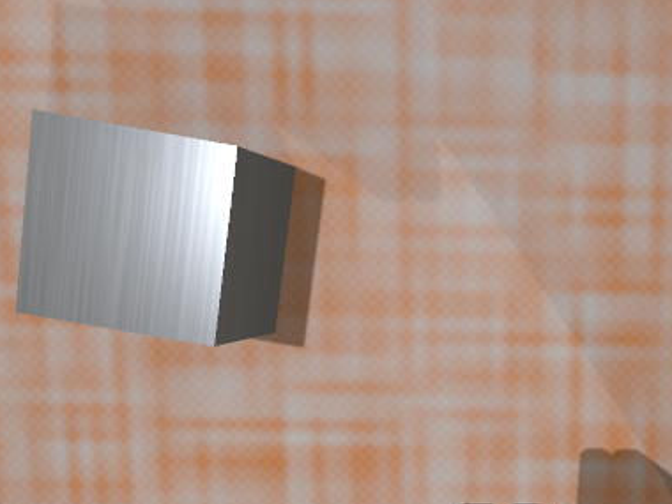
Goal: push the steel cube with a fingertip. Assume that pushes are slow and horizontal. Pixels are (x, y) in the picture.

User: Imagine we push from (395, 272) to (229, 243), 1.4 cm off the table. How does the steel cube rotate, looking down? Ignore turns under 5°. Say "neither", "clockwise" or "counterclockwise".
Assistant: neither

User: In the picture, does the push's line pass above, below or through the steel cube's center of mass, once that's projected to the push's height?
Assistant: Through it

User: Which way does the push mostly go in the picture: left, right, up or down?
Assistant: left
